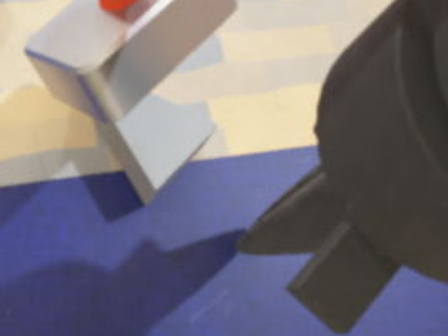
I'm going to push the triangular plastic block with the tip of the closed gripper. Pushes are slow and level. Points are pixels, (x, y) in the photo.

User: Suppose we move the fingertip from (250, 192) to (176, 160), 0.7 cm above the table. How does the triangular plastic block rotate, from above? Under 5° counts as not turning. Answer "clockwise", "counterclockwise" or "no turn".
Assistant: no turn
